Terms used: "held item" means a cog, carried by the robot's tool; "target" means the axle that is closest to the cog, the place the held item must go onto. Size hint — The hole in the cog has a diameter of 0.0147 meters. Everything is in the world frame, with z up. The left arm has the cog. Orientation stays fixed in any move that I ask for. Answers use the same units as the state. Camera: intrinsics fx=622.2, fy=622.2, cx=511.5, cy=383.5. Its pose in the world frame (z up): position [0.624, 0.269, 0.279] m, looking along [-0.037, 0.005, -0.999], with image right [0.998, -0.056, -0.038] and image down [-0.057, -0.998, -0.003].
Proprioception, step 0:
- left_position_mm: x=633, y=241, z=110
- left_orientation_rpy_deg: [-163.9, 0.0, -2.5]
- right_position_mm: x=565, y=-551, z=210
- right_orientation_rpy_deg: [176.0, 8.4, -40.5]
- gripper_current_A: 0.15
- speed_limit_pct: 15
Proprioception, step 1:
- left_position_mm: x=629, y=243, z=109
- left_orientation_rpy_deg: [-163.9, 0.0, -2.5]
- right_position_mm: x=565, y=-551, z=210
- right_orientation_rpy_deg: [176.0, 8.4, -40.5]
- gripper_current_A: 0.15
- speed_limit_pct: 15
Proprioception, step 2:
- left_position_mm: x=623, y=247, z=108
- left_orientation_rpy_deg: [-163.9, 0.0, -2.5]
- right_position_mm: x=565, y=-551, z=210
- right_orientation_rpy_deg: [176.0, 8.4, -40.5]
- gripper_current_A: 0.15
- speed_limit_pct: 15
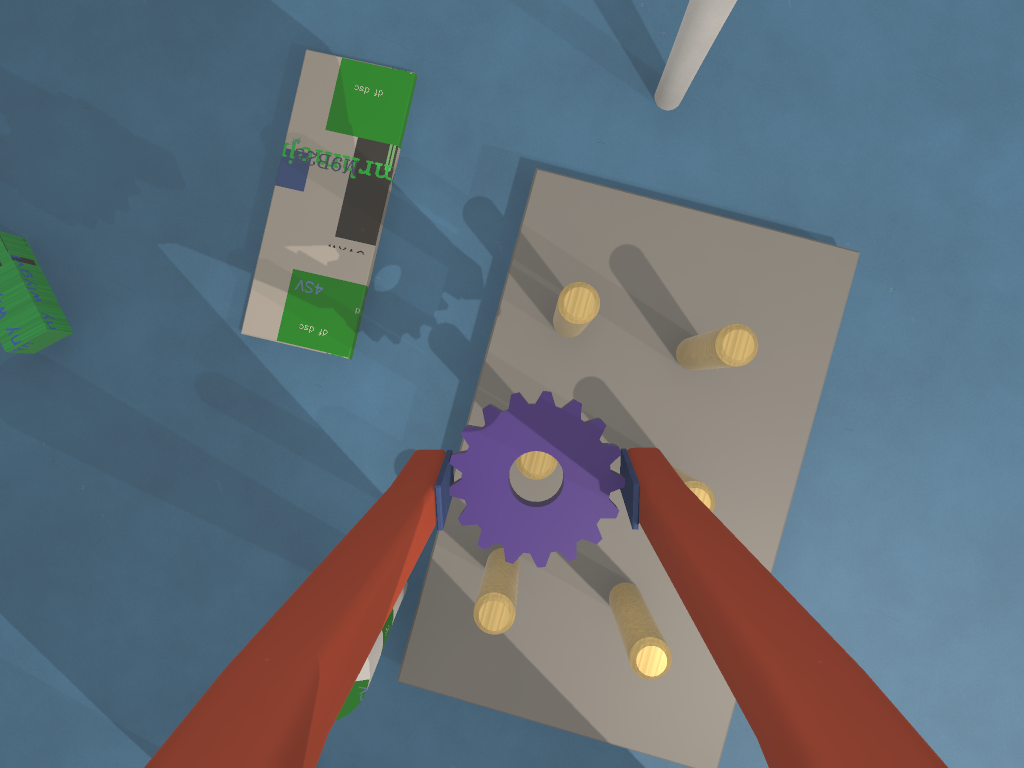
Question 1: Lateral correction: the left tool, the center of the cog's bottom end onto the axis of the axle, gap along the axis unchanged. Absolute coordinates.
x=623, y=247, z=108
